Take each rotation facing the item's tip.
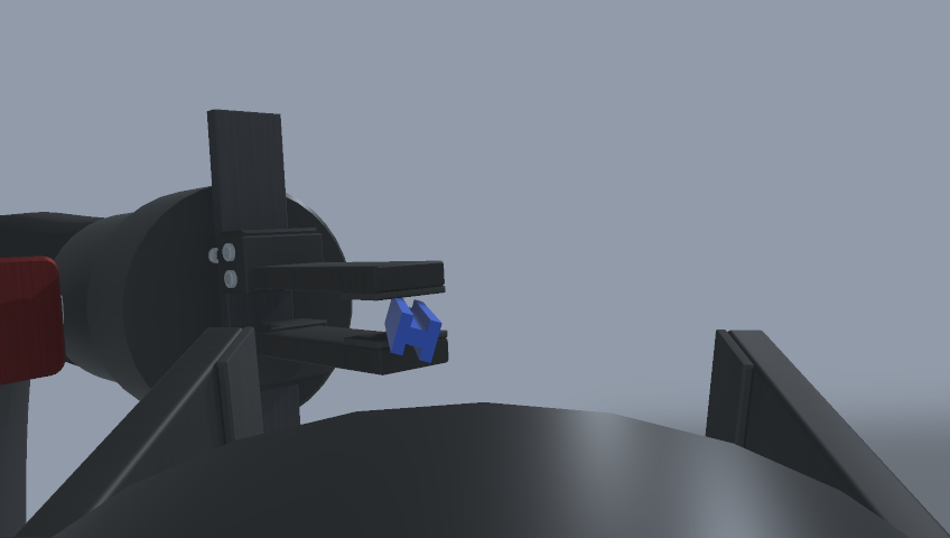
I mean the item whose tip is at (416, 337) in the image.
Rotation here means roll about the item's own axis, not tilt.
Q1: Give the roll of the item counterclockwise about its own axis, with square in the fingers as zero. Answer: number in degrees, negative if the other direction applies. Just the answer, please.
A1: -19

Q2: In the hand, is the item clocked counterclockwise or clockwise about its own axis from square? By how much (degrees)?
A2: clockwise, 19°
